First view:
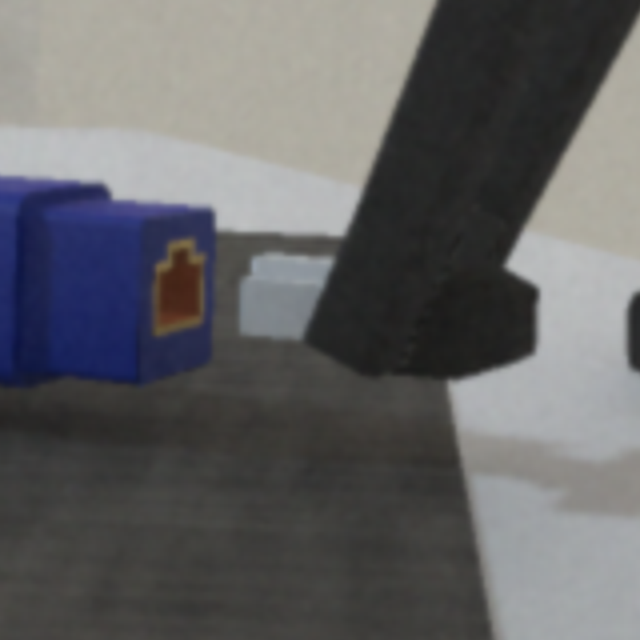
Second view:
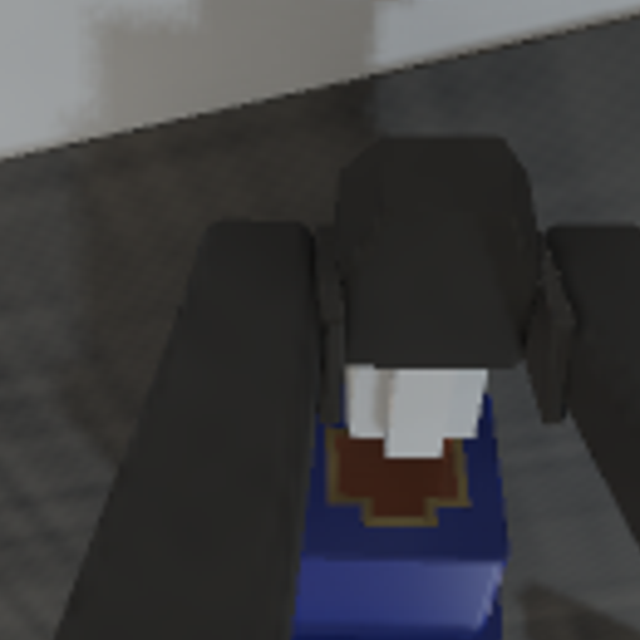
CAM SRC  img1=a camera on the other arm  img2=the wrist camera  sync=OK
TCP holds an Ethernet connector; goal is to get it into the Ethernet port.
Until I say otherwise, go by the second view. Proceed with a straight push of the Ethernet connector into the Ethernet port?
Yes. It's lined up and straight, so push it straight in.
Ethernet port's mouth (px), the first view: (179, 294)
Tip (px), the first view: (257, 300)
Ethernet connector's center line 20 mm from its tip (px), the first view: (415, 314)
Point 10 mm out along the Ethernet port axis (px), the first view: (253, 301)
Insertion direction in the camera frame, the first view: [-0.92, -0.07, 0.40]
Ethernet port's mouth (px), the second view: (396, 467)
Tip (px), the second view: (408, 408)
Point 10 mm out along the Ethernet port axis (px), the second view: (408, 410)
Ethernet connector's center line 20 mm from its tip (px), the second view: (429, 277)
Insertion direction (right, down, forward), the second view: [-0.05, 0.68, 0.73]
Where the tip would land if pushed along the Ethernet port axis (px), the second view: (395, 468)
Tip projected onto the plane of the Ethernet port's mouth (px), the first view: (179, 293)
